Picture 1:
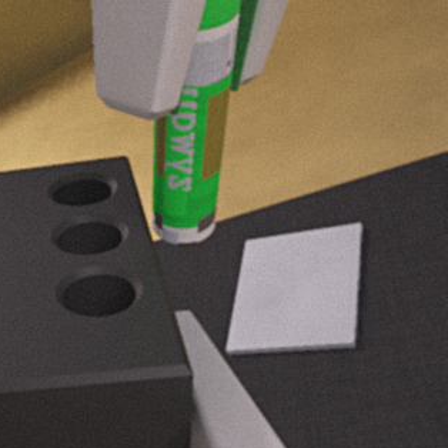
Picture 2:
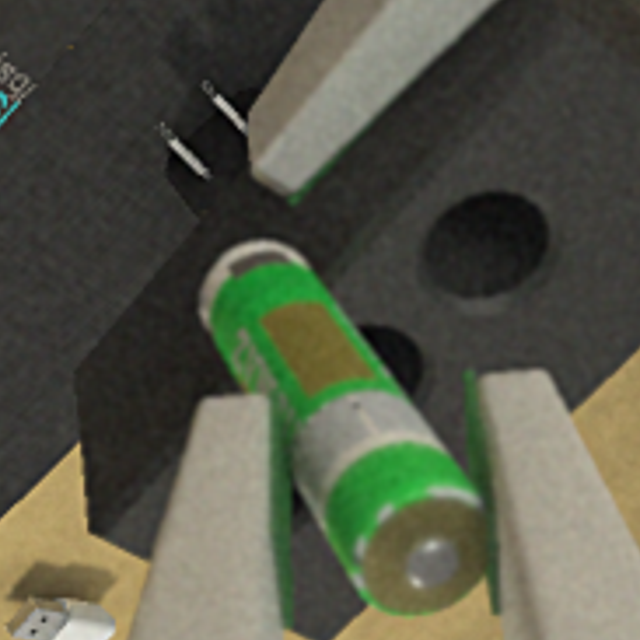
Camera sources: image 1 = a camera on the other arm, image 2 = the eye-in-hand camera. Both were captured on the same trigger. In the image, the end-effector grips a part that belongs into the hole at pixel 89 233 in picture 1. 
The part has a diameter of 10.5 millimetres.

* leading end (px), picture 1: [182, 224]
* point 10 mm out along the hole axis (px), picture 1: [85, 182]
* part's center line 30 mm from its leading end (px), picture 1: [193, 62]
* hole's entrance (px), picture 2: [366, 380]
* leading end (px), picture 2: [255, 293]
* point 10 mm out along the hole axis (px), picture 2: [386, 445]
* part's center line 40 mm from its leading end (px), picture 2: [407, 525]
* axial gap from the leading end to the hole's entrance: 1.1 mm
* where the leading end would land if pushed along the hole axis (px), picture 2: [253, 287]
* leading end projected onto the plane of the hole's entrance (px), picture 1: [182, 230]
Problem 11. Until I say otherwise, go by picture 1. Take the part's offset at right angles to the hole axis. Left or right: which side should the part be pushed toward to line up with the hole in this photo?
left
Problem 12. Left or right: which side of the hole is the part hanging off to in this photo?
right
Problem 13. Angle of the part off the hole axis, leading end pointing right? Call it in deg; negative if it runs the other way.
-0.6
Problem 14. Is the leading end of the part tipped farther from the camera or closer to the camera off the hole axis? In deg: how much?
farther, 11.6°
